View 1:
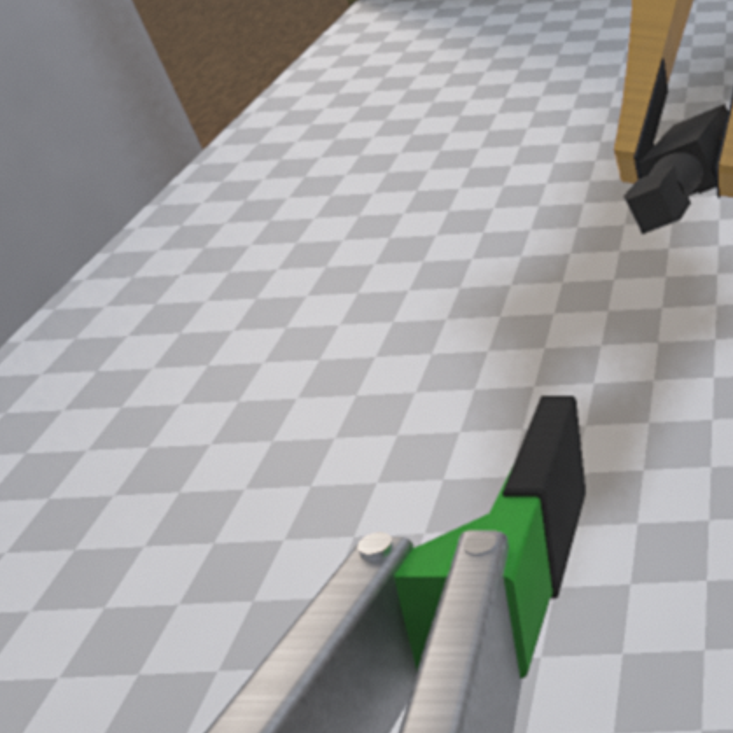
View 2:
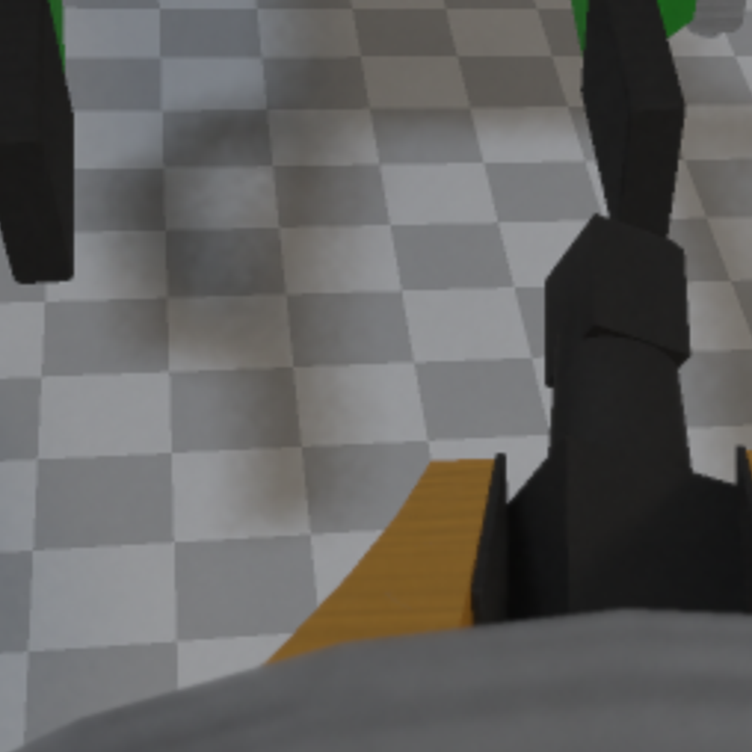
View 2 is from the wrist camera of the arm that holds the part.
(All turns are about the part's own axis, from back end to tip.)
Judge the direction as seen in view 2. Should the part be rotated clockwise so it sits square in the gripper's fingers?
No
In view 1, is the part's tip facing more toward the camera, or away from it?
Toward
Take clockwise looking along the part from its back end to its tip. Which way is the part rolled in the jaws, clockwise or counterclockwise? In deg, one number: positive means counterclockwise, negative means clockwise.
-29
